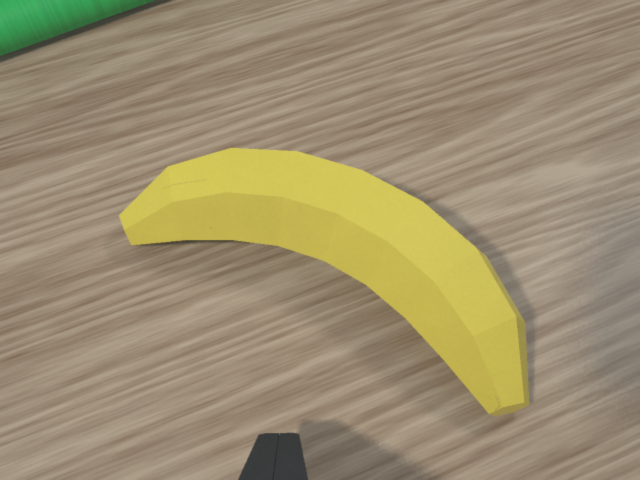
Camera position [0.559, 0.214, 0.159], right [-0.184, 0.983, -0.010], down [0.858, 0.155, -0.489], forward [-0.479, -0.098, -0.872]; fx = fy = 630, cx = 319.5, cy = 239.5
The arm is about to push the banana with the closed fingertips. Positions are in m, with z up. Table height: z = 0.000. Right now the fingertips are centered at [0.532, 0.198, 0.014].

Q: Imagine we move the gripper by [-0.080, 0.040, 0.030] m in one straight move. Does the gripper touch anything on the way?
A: No

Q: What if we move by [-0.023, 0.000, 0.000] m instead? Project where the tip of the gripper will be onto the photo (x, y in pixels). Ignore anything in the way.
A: [300, 344]
